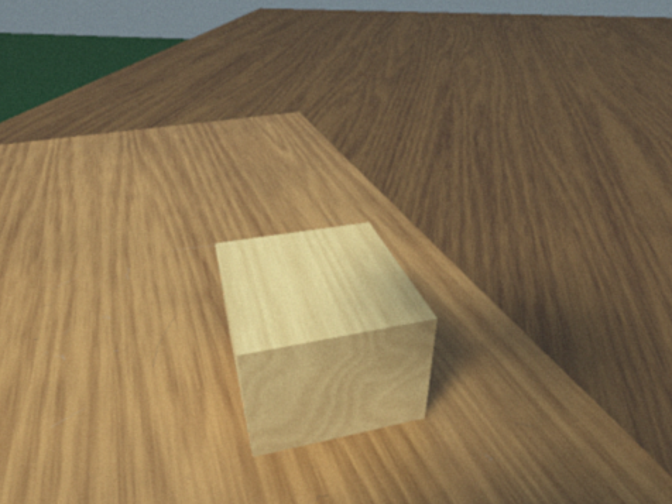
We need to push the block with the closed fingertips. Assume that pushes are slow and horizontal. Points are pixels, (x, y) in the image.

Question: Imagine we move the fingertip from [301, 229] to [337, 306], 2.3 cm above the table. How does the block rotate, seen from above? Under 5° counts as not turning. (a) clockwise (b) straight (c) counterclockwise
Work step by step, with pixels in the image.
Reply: In the image, it goes mostly down.
The center of mass is at [316, 328]. Projected to the push's height, it's at [316, 318].
The push's line passes right of the center of mass.
Pushing down, right of the center of mass, turns it clockwise.
Answer: a
